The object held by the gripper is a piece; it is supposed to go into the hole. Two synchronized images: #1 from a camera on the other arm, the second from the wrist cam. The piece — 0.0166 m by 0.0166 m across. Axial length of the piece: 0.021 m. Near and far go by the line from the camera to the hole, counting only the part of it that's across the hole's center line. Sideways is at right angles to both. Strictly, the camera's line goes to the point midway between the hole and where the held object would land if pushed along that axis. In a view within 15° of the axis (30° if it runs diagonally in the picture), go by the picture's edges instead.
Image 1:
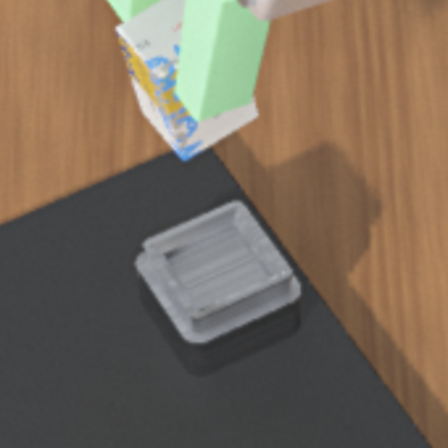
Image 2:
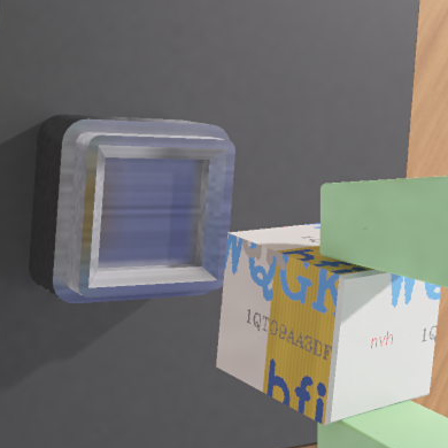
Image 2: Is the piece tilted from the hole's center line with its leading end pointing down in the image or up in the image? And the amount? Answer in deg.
Up, 1°
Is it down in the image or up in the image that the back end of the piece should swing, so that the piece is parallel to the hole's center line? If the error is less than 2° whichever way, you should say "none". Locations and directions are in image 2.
none
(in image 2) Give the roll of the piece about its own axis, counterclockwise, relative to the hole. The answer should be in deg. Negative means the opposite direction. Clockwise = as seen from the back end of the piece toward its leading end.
2
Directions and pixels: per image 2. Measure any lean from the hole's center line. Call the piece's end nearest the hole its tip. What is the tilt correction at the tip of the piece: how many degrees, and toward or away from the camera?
10° away from the camera
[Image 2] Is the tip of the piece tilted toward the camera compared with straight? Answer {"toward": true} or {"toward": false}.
{"toward": true}
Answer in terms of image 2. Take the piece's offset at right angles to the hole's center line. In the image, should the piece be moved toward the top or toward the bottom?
Top
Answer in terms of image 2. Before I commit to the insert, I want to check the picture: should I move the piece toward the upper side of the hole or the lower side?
Move it toward the upper side in the picture.
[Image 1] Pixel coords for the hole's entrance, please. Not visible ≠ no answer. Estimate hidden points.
(217, 258)
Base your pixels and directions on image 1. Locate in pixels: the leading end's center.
(200, 115)
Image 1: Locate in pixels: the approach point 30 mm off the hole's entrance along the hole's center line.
(211, 150)
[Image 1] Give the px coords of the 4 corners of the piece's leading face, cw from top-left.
(145, 113), (214, 72), (255, 117), (185, 160)
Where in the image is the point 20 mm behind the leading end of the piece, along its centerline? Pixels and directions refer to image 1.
(176, 30)
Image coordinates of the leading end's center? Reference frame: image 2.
(273, 290)
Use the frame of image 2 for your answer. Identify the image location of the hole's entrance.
(160, 215)
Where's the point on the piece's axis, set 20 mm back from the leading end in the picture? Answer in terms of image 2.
(384, 337)
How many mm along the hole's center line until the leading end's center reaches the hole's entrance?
35.1 mm
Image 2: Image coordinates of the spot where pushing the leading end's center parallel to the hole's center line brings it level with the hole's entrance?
(158, 244)
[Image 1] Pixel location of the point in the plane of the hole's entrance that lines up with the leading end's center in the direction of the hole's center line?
(207, 244)
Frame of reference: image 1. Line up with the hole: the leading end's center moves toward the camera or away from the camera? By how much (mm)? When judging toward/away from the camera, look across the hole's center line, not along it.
Toward, 4.0 mm
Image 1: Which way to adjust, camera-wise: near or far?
Near.
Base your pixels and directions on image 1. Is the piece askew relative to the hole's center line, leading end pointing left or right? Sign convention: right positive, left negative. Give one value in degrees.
10
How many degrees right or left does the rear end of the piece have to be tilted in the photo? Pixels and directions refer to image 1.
10° right.
